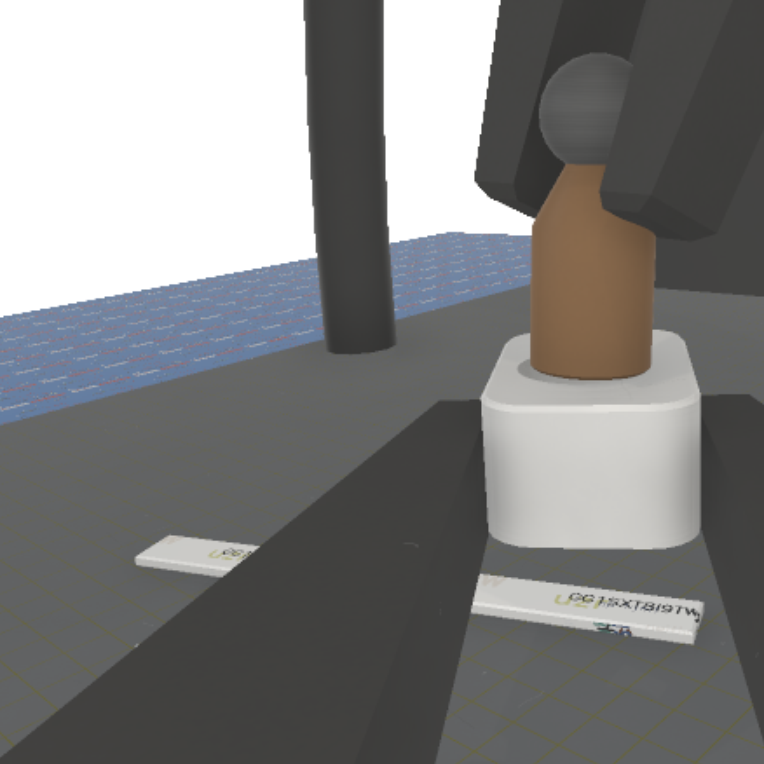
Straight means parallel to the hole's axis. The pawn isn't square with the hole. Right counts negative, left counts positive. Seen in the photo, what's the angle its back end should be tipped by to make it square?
3°

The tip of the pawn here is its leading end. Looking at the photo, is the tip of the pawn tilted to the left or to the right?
To the left.

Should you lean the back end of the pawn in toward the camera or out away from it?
toward

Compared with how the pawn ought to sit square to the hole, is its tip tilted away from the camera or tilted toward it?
Toward it

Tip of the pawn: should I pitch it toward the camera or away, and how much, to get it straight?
Away, 2°

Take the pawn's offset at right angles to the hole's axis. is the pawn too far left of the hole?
no

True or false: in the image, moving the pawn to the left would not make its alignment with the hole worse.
True

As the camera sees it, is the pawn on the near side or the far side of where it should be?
the near side

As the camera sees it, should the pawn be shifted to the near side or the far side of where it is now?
the far side

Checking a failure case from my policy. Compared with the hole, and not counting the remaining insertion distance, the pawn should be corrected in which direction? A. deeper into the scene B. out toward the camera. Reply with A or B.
A
